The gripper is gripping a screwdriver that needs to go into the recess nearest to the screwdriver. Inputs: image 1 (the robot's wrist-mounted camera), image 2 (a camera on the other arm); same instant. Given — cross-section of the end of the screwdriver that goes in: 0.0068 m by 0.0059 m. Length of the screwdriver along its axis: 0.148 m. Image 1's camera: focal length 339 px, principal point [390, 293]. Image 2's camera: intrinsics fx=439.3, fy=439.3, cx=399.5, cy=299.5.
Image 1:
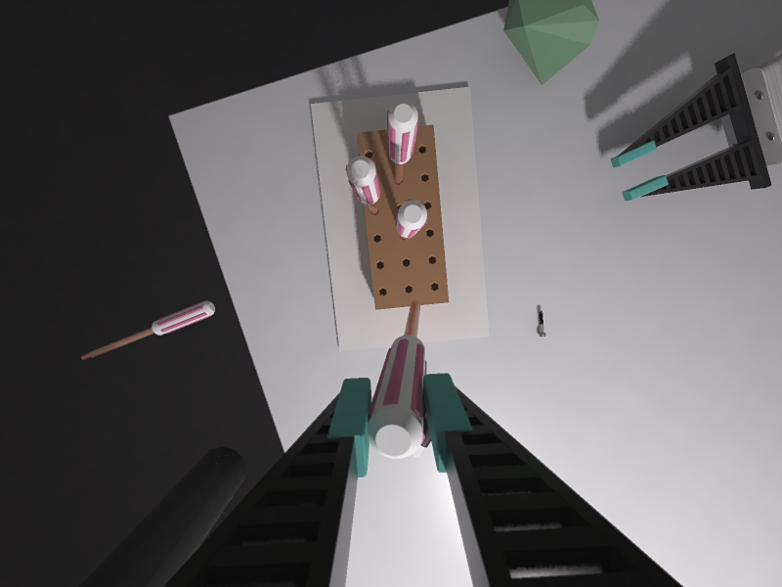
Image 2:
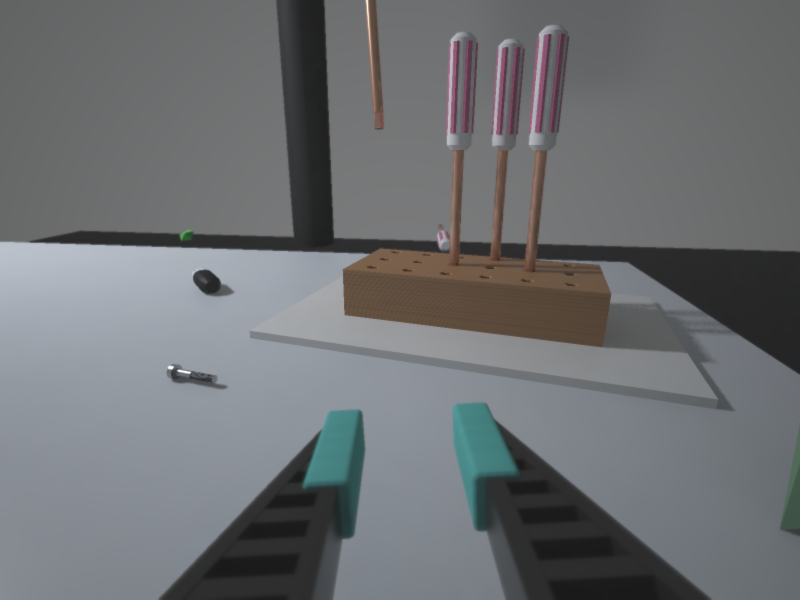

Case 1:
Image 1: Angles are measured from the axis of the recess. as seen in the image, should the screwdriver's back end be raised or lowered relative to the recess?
it should be raised.

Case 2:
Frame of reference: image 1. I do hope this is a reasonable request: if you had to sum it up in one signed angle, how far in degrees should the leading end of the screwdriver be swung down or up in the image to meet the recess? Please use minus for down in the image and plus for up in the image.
-7°

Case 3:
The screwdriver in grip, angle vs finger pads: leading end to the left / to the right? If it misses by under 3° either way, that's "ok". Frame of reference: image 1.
Right

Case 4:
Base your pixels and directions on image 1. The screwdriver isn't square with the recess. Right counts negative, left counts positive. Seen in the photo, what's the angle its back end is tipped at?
6°

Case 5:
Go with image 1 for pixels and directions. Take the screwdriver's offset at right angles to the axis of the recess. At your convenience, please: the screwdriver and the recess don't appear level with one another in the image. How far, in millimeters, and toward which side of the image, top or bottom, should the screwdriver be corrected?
Toward the top, 3 mm

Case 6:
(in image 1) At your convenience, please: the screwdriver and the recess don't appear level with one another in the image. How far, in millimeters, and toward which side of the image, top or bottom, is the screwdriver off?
Toward the bottom, 3 mm

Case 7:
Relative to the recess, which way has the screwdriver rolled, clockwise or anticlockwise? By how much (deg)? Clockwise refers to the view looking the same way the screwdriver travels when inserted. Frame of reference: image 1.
Hard to tell from this view: probably between 26° clockwise and 7° anticlockwise. I'd look again from closer, or from another side.
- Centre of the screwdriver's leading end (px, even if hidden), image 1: [415, 304]
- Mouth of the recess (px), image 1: [408, 289]
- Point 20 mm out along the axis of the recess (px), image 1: [409, 290]
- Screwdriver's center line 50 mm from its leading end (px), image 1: [412, 326]
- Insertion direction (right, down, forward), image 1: [0.00, -0.09, 1.00]
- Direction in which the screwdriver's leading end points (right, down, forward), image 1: [0.11, -0.21, 0.97]
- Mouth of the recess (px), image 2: [385, 259]
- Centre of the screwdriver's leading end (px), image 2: [379, 128]
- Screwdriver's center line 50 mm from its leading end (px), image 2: [373, 47]
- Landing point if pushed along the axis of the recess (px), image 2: [380, 258]
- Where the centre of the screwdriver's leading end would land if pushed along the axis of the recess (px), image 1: [409, 292]
